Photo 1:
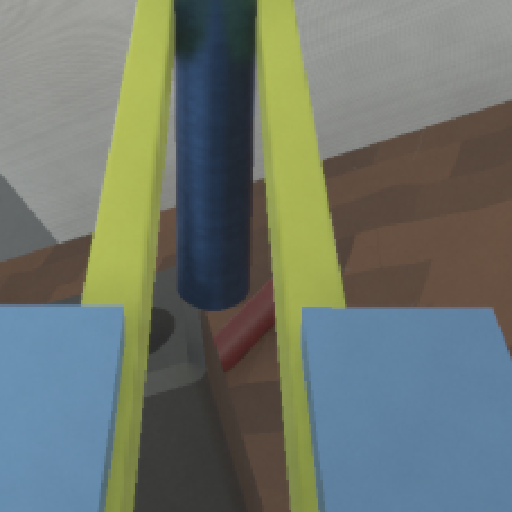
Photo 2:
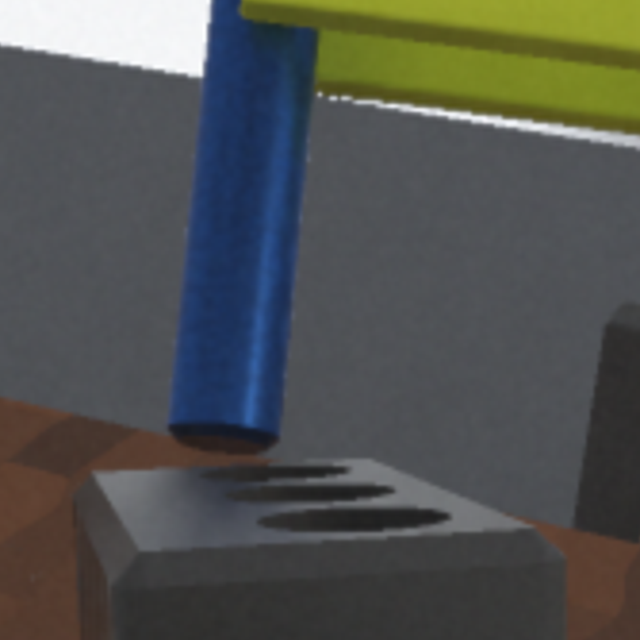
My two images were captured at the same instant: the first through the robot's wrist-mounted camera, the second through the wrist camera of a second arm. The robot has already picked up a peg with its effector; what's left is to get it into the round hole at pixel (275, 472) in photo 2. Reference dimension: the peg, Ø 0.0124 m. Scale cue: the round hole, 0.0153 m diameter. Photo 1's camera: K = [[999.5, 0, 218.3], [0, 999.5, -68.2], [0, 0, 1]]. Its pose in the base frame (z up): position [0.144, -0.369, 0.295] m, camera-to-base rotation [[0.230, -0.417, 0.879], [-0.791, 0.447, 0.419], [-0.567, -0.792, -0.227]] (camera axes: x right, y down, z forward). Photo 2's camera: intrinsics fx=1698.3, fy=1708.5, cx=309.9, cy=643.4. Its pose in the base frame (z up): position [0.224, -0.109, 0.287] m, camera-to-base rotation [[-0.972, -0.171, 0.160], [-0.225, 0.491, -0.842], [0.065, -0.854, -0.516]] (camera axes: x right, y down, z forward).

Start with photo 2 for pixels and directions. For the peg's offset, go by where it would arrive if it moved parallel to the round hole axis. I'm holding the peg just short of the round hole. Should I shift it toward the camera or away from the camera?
I should shift it toward the camera.
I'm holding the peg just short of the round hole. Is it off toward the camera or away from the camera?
It's off away from the camera.
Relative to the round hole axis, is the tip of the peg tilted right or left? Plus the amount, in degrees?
Left, 8°
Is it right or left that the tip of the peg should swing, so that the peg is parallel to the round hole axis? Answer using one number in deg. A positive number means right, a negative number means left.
8
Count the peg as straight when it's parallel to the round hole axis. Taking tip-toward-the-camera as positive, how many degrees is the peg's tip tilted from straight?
16 degrees
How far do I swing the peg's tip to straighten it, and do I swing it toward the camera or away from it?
16°, away from the camera
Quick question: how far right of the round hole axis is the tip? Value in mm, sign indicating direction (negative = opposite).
-5.4
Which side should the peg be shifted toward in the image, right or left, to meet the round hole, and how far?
Right, 5.4 mm
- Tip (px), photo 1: x=213, y=290
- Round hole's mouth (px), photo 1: x=130, y=335
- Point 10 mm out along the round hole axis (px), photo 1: x=113, y=281
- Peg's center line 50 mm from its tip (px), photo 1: x=215, y=20
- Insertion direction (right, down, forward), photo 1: [0.25, 0.95, 0.19]
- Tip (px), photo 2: x=222, y=445
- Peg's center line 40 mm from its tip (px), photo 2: x=258, y=83
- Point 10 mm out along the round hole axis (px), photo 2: x=271, y=370
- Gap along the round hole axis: 1.6 mm
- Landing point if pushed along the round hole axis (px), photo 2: x=222, y=460
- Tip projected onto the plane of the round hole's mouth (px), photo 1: x=215, y=299
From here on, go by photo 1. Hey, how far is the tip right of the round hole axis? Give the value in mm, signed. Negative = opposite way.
15.2
